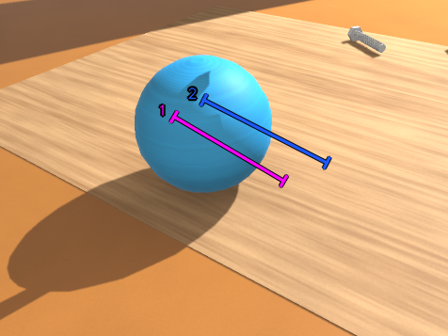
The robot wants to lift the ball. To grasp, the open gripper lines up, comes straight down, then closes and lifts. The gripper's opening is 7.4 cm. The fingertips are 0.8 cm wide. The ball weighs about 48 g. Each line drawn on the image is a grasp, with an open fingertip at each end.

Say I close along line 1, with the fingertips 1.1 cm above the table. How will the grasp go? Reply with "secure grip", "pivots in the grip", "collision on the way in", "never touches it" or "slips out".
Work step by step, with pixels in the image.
Open fingertips: (174, 116) and (283, 181)
Way in: clear.
The fingers overlap it by 4.2 cm from their tips.
Width at the pads: 5.1 cm
Once gripped, the pads press on it about 10° from head-on.
Weight: about 48 g
Center of mass: (204, 124), 1.0 cm horizontally from the middle of where it's gripped
The pads can hold that.
Answer: secure grip
